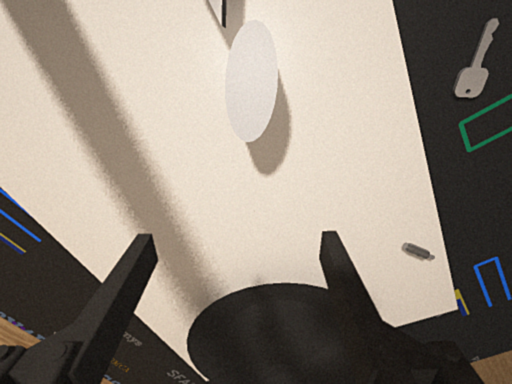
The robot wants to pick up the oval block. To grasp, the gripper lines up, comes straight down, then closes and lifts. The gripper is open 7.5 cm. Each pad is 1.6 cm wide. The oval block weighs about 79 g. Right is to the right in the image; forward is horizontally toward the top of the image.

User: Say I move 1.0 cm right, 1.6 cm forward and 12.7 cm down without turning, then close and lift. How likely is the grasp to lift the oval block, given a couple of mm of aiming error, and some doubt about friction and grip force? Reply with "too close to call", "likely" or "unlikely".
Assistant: unlikely
